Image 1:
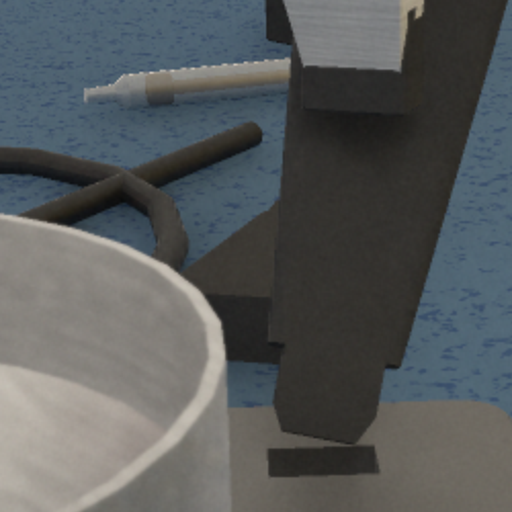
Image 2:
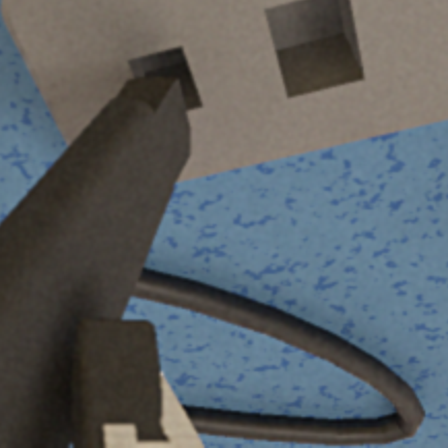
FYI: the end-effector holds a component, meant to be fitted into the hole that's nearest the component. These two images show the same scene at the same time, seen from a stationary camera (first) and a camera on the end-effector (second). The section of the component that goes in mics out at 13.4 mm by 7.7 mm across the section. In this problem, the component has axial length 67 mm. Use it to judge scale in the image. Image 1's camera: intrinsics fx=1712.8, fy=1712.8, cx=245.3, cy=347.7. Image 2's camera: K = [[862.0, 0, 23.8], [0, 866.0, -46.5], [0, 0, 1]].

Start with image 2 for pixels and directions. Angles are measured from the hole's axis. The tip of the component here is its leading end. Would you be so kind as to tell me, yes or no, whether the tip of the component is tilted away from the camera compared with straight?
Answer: Yes

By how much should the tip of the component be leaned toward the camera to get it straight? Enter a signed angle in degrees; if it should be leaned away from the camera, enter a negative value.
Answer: 11°

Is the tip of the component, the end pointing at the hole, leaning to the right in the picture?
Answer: Yes

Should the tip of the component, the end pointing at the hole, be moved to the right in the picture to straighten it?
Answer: No

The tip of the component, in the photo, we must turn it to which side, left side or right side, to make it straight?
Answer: left

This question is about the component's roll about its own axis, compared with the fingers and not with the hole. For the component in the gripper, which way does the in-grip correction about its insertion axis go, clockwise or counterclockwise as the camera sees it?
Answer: clockwise

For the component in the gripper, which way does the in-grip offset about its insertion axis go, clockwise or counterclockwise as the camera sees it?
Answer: counterclockwise

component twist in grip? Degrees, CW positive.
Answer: -22°
